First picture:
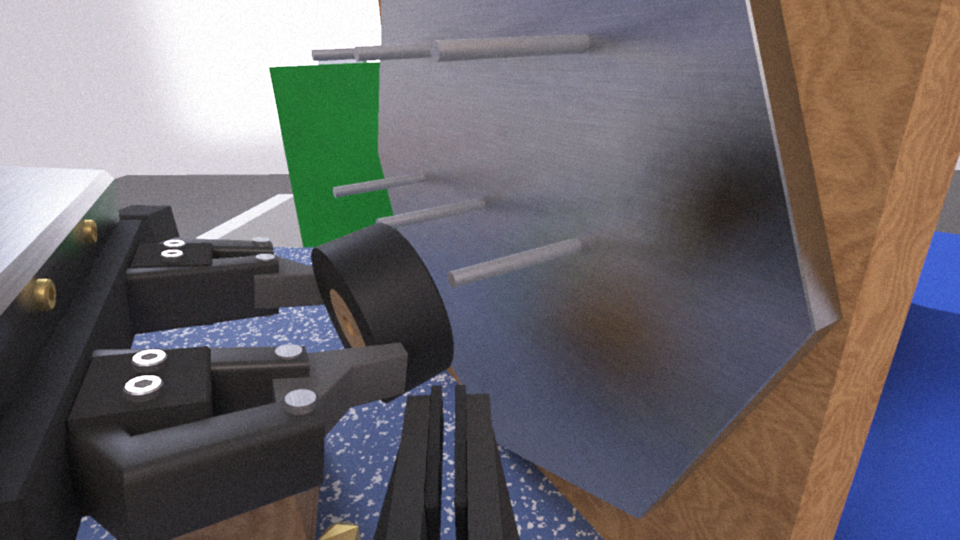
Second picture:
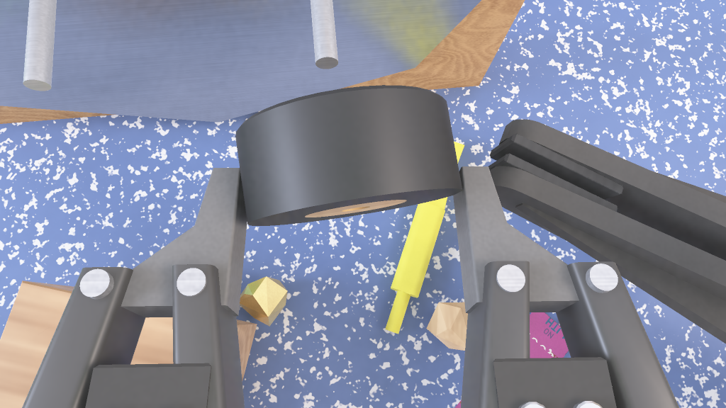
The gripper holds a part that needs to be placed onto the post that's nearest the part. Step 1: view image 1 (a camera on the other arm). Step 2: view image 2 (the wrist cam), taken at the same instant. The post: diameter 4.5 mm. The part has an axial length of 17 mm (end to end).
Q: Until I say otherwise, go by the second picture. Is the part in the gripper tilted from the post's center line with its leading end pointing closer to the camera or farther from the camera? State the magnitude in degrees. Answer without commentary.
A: 9° closer
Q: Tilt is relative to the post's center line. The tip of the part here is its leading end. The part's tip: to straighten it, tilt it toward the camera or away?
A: Away, by 9°.
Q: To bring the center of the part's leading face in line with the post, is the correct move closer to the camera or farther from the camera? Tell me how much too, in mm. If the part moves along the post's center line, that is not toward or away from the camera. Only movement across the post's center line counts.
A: 0.5 mm closer
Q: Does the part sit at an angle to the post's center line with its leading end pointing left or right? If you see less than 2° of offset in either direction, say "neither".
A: left
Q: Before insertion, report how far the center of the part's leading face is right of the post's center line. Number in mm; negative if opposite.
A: +1.9
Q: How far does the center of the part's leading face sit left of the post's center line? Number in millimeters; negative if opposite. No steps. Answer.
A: -1.9
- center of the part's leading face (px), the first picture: [411, 296]
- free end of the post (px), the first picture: [451, 279]
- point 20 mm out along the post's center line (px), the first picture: [379, 299]
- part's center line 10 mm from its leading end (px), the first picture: [375, 313]
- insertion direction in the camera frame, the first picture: [0.86, -0.23, 0.45]
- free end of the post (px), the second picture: [326, 63]
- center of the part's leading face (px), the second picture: [342, 121]
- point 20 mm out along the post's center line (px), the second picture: [335, 158]
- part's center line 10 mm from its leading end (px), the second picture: [350, 172]
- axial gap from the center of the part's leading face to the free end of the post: 12.4 mm
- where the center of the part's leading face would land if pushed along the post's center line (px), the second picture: [336, 63]
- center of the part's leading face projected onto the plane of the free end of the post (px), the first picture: [455, 284]
